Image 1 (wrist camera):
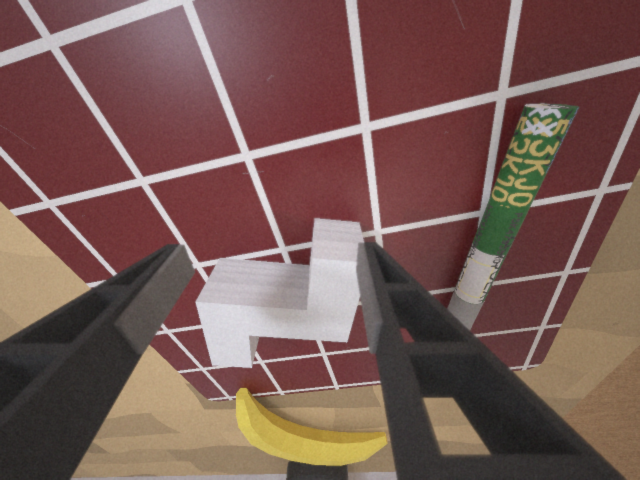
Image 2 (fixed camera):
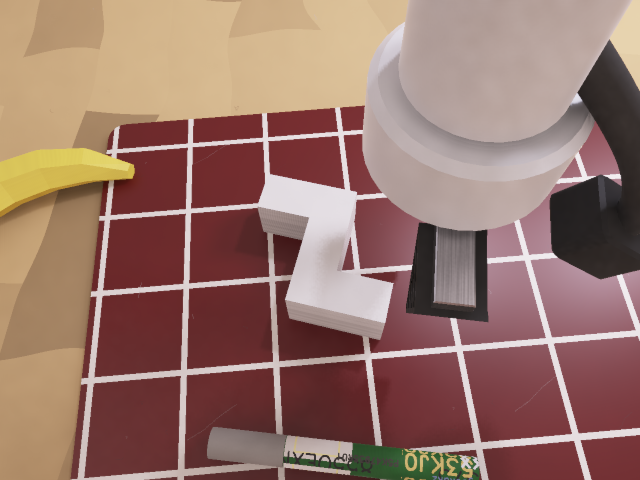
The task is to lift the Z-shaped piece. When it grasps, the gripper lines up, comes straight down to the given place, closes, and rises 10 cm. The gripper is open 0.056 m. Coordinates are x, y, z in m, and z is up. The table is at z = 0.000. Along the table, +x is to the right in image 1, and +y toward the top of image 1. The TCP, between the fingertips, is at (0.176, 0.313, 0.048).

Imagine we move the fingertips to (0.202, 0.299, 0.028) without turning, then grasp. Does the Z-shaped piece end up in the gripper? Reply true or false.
true

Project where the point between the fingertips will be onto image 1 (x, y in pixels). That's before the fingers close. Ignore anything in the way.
(343, 253)

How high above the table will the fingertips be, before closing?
0.028 m
